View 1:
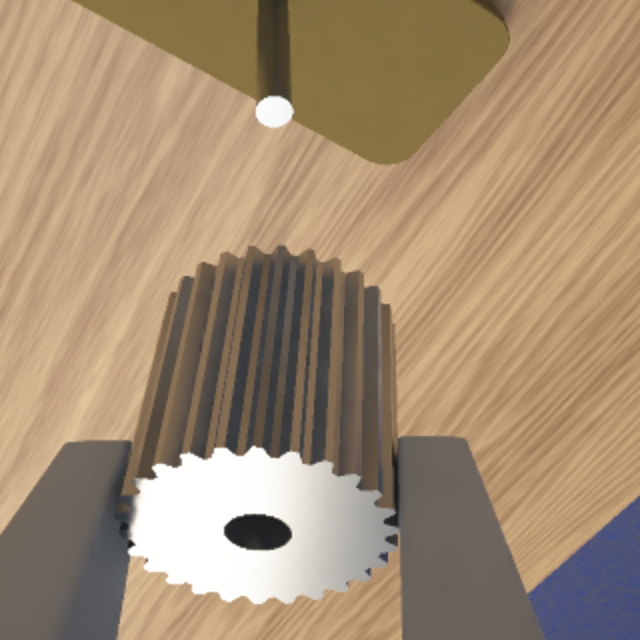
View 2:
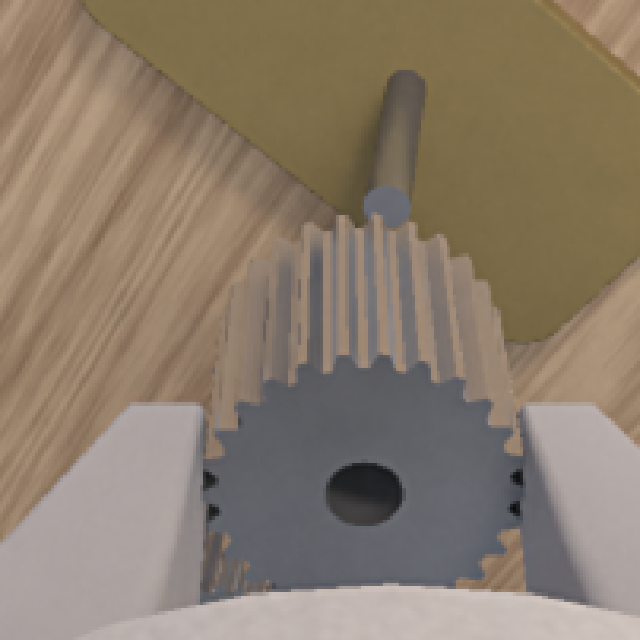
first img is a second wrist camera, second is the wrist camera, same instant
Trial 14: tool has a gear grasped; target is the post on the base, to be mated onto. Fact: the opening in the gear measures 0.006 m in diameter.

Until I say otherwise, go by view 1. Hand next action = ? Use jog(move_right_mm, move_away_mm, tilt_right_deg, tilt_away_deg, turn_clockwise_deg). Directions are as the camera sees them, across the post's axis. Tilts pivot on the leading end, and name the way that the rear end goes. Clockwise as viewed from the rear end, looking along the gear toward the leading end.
jog(-0.3, -4.1, 6, -1, 0)
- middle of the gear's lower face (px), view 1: [279, 328]
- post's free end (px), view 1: [274, 111]
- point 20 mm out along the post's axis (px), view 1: [275, 206]
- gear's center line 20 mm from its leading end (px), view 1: [261, 501]
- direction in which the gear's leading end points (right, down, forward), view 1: [0.02, -0.58, 0.81]
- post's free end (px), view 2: [386, 207]
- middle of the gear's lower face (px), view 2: [359, 342]
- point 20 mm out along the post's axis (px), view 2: [372, 298]
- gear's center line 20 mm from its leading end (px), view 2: [363, 472]
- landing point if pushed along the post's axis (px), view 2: [388, 172]
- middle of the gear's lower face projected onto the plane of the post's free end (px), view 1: [276, 136]
